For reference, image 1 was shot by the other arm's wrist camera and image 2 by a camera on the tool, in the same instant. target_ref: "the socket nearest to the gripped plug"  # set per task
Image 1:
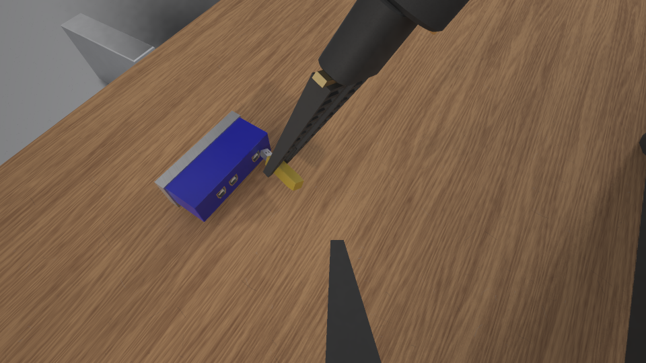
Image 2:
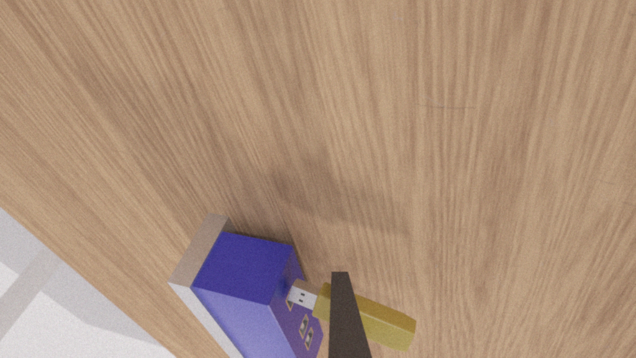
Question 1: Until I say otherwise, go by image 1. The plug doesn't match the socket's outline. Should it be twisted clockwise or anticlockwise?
anticlockwise

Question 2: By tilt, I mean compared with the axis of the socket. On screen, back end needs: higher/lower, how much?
Higher, 11°

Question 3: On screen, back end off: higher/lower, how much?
Lower, 11°

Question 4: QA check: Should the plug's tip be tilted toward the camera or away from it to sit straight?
The tip should be tilted 9° toward the camera.

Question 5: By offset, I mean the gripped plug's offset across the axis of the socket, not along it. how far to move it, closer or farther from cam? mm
closer, 3.9 mm

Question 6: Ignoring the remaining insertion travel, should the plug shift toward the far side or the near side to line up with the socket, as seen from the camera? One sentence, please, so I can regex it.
It should shift toward the near side.
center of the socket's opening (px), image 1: (256,156)
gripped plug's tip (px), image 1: (263,152)
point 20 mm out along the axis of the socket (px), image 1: (272,166)
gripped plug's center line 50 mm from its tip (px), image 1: (295,183)
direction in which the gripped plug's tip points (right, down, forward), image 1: [-0.67, -0.60, 0.44]
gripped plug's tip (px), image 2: (292,287)
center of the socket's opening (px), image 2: (291,296)
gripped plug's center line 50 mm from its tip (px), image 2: (402,332)
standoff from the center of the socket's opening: 1.9 mm
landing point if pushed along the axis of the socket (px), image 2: (288,286)
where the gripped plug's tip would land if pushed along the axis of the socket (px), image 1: (261,151)

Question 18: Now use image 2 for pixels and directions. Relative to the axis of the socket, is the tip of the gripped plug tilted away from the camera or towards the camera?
towards

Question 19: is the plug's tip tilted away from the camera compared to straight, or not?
no
